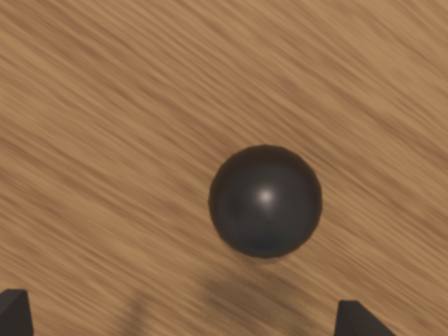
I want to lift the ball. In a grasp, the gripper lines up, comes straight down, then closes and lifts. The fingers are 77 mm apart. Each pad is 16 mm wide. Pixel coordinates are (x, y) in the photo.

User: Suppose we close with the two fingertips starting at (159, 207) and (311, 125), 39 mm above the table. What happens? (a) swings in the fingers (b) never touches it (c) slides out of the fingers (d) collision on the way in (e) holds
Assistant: c
